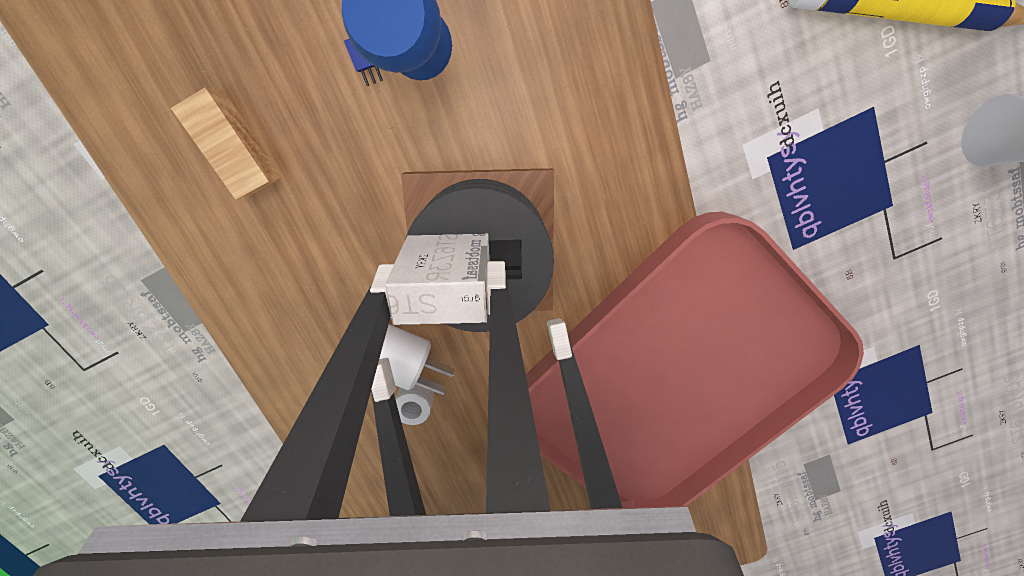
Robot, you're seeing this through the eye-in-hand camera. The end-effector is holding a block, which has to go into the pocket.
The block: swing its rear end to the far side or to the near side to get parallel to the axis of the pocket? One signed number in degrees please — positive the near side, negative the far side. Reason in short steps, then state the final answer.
If it were straight, the block would be seen about 17° from end-on
It's seen about 26° from end-on
Its rear end leans 26 - 17 = 9° to the far side, so its leading end points to the near side
Final answer: +9
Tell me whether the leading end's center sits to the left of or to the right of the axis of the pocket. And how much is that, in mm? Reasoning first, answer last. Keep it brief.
Leading end at (449,252), pocket at (482,260)
Gap along the axis ≈ 3.8 mm
Pushed straight in, it lands at (450,249)
Its miss has a component of 33.1 px left
Scale that way ≈ 2.21 px/mm
Offset = 33.1 / 2.21 = 15.0 mm
Final answer: Left, 15.0 mm
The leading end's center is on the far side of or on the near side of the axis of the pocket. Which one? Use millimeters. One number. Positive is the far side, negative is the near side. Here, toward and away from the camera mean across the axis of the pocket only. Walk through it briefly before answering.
Leading end at (449,252), pocket at (482,260)
Gap along the axis ≈ 3.8 mm
Pushed straight in, it lands at (450,249)
Its miss has a component of 2.7 px to the near side
Scale that way ≈ 2.11 px/mm
Offset = 2.7 / 2.11 = 1.3 mm
Final answer: -1.3
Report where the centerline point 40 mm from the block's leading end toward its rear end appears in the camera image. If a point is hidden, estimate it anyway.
(438,299)
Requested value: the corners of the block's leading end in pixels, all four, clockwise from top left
(409,236), (486,234), (488,267), (414,269)
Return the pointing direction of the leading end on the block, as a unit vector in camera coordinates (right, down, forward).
[-0.01, -0.50, 0.87]
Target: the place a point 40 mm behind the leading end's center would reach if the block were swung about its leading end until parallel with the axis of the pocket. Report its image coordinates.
(437,282)
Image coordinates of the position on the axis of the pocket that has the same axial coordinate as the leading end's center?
(481,263)
